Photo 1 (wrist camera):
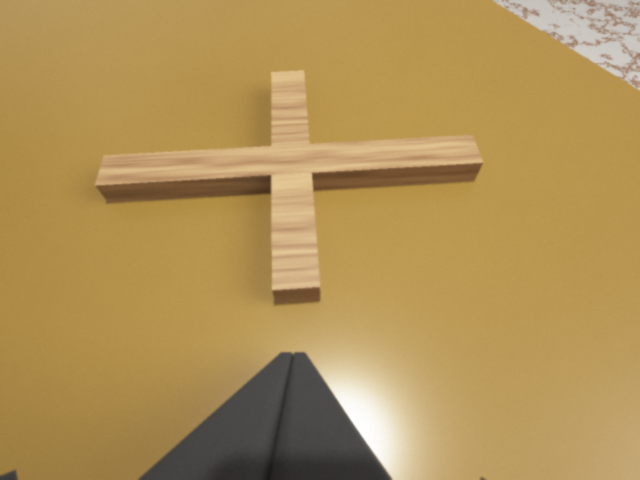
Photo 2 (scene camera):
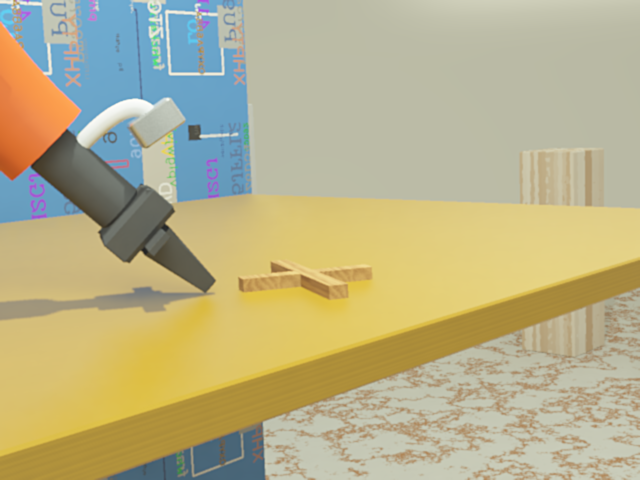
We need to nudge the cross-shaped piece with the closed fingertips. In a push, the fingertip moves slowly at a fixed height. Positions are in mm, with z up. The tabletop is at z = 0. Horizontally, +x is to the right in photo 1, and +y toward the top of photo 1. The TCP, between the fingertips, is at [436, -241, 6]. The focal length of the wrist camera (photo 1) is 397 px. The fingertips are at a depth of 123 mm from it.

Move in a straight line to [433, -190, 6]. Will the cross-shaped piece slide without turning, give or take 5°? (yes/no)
yes

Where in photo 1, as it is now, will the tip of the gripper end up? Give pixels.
[291, 233]

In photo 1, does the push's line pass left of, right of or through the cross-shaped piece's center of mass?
Through it

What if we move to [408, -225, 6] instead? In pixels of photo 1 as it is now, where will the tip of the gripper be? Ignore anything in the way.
[211, 319]

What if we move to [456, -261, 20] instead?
[365, 437]

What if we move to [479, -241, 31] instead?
[454, 346]
